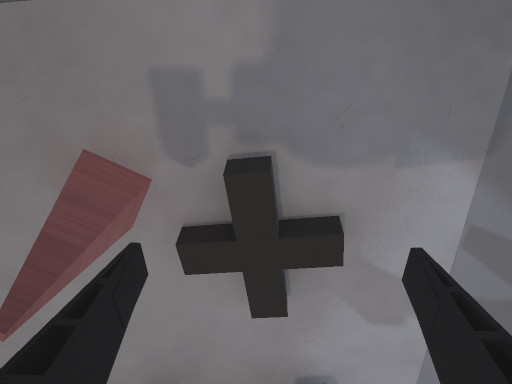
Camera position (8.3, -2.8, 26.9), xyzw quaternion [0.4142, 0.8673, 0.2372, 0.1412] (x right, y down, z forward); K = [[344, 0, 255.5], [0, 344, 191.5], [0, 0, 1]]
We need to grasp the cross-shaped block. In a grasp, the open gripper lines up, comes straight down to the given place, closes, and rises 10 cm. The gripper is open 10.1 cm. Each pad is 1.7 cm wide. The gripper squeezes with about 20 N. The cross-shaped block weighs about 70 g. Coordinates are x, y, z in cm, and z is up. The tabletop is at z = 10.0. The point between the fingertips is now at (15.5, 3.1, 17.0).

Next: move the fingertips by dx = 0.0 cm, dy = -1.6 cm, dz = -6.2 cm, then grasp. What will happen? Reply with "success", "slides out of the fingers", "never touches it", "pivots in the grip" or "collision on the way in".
success

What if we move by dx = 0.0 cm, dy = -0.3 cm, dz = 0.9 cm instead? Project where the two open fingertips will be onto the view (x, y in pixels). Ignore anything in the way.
(128, 271) and (407, 278)

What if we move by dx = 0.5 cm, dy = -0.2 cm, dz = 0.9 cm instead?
(124, 281) and (397, 287)
